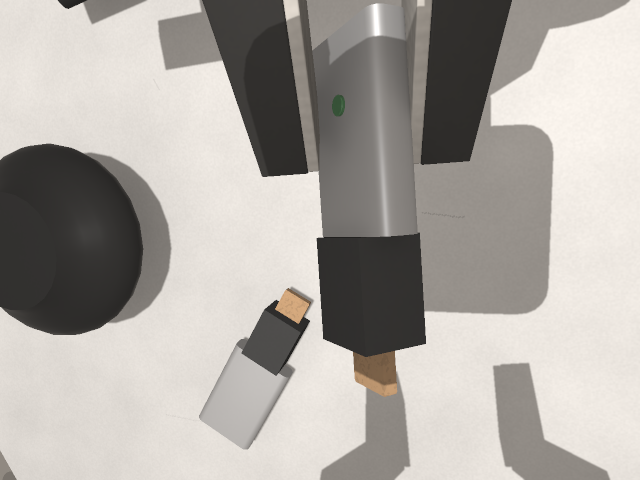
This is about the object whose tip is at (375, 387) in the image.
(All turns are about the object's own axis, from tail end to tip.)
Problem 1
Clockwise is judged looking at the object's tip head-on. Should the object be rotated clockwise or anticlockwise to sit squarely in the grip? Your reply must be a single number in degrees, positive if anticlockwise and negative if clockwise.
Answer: 31.2
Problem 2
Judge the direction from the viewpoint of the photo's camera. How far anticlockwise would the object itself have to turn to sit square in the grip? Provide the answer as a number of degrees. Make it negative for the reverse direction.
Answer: -31.2
